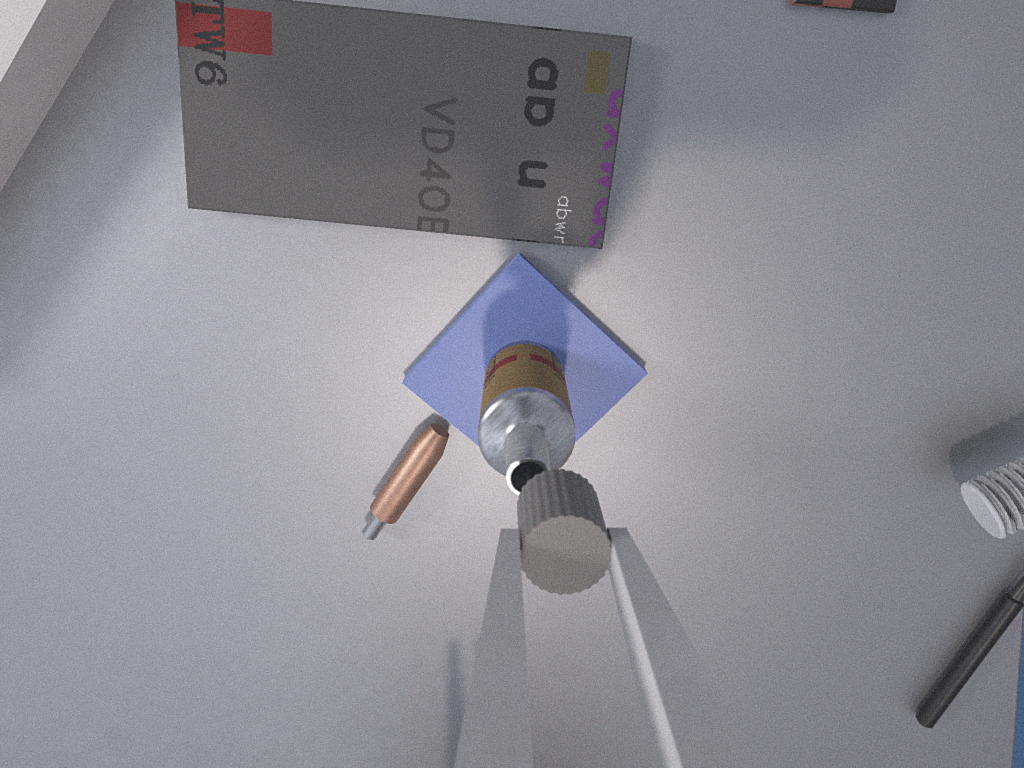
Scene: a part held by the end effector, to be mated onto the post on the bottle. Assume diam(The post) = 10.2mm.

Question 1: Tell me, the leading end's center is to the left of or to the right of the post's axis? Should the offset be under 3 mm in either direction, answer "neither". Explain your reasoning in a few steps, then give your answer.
Leading end at (557, 505), post at (528, 478)
Gap along the axis ≈ 12.3 mm
Pushed straight on, it lands at (554, 477)
Its miss has a component of 26.1 px right
Scale that way ≈ 4.43 px/mm
Offset = 26.1 / 4.43 = 5.9 mm
So: Right
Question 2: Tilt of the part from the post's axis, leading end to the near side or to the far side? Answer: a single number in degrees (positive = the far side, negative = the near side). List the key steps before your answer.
If it were straight, the part would be seen about 30° from end-on
It's seen about 30° from end-on
Its back end leans 30 - 30 = 0°
So: 0
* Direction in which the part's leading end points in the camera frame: [-0.02, -0.34, 0.94]
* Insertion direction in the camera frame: [0.00, -0.35, 0.94]
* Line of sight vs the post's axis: 28 degrees
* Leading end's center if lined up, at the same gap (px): (529, 506)
